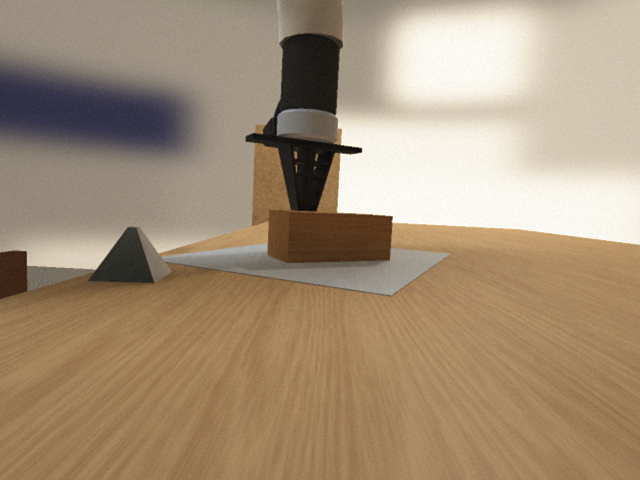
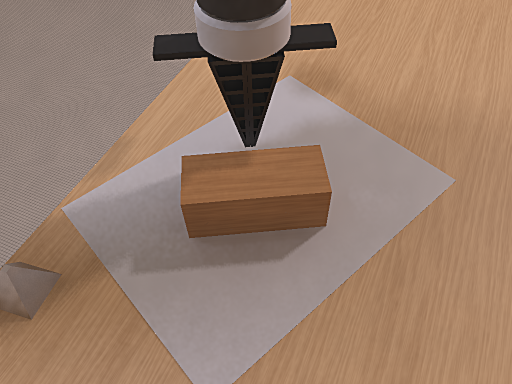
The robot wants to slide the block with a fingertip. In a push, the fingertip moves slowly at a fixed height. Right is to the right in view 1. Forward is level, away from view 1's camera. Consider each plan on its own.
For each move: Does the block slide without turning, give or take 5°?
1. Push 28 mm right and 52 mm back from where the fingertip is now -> Yes.
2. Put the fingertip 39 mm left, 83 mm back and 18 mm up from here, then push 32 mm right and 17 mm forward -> Yes.
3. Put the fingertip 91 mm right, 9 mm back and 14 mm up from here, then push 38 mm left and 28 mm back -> Yes.
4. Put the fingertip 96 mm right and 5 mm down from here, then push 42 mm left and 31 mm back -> Yes.
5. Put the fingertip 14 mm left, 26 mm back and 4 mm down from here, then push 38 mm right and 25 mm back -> Yes.
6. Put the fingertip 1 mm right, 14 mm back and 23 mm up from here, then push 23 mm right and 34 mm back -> Yes.
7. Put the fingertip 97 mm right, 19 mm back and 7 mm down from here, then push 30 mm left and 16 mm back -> Yes.
